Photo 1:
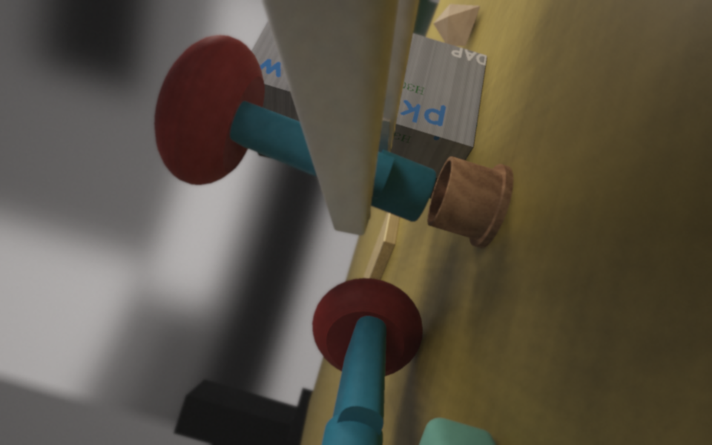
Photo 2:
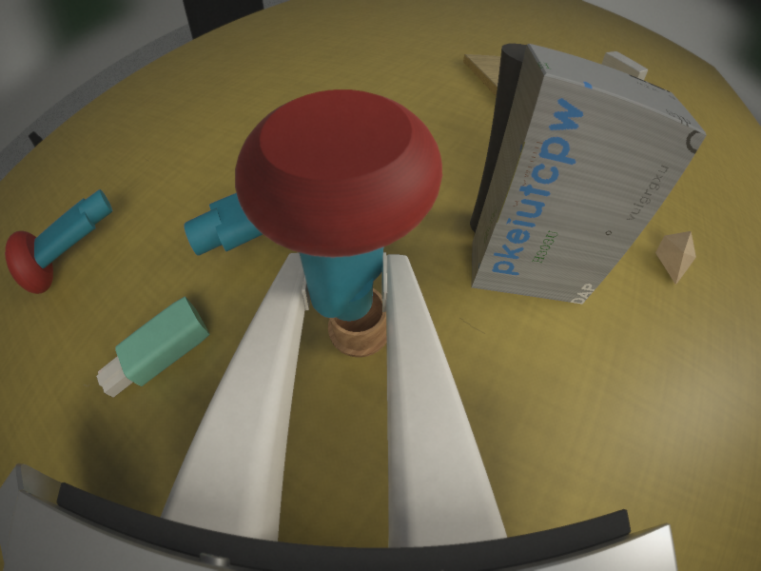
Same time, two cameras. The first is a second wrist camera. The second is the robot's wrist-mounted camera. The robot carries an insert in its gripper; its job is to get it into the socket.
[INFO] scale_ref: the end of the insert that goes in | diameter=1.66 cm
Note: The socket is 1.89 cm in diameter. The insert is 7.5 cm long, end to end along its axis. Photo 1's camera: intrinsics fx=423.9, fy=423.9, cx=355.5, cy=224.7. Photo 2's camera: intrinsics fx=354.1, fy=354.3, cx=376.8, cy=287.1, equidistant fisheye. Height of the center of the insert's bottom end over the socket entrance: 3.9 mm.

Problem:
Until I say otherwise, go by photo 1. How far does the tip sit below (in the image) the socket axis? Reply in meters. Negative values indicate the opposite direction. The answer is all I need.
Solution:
+0.0028
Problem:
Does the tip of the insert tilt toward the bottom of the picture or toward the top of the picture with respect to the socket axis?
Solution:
Down
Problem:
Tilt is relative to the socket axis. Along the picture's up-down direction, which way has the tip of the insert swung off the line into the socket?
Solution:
Downward
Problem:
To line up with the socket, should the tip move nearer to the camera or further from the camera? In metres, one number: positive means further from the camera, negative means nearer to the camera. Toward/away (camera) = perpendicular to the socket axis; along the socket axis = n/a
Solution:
+0.0010
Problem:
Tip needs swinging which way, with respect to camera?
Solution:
Toward the camera.
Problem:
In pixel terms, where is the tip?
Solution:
(424, 196)
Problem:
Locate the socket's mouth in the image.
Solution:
(439, 191)
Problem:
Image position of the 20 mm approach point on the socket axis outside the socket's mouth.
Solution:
(374, 171)
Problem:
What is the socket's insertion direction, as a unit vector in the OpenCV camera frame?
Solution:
[0.96, 0.29, 0.02]
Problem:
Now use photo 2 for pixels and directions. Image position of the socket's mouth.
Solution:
(357, 308)
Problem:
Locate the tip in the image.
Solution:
(349, 300)
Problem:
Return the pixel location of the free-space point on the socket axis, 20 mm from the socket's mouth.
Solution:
(353, 278)
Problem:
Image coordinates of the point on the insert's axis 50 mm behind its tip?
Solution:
(341, 210)
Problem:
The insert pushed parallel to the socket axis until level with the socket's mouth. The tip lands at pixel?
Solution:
(350, 305)
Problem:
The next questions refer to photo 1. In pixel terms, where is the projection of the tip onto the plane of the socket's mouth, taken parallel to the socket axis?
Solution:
(437, 200)
